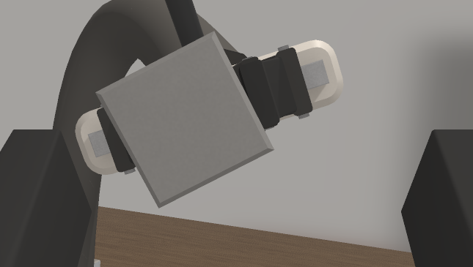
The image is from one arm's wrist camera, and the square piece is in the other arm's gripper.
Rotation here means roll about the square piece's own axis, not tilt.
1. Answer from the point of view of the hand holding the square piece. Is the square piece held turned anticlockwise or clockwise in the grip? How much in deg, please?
9.4° clockwise
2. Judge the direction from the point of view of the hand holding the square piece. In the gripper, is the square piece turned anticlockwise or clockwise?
clockwise
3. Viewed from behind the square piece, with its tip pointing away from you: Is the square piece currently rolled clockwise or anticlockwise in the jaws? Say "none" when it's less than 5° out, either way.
clockwise
